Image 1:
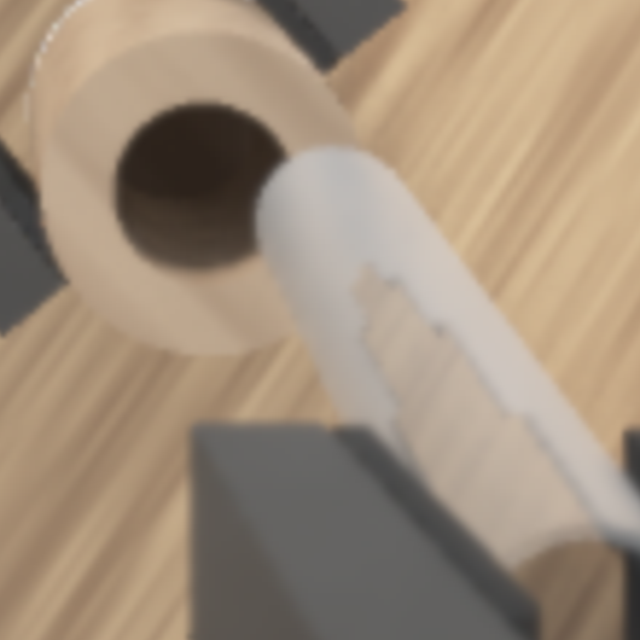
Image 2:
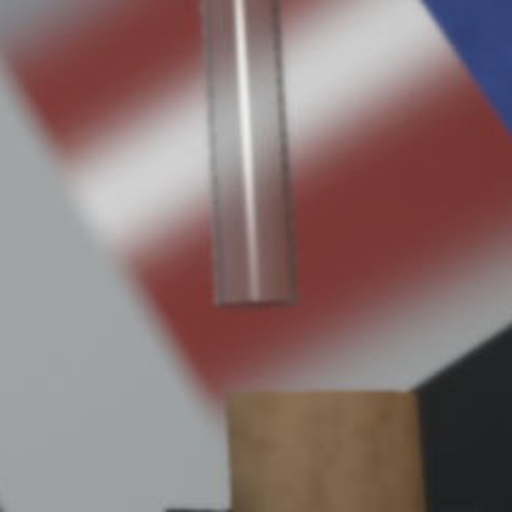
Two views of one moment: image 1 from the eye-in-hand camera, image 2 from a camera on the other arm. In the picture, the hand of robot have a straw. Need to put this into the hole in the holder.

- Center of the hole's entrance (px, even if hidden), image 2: [318, 393]
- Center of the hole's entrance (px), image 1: [204, 193]
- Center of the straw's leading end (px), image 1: [335, 225]
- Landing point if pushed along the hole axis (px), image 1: [314, 190]
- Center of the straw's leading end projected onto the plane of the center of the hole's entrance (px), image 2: [261, 394]
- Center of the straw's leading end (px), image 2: [256, 305]
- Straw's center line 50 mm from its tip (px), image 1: [460, 431]
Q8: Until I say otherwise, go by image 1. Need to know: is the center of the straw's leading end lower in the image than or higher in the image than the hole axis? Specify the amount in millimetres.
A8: Higher, 0.3 mm
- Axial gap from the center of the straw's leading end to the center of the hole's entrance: 11.7 mm
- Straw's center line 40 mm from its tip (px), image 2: [241, 20]
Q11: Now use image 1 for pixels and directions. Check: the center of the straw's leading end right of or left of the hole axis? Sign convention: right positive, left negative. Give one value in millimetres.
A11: 7.7
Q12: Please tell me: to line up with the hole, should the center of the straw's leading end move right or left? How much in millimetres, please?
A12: Left, 7.7 mm
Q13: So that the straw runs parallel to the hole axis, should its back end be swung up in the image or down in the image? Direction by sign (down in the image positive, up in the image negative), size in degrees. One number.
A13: 0.0
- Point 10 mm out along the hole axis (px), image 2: [313, 314]
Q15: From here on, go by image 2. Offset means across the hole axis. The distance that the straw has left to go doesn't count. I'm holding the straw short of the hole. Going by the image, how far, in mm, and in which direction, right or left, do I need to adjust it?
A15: 7.1 mm, right
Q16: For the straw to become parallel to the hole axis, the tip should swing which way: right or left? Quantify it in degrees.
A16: 0.0°
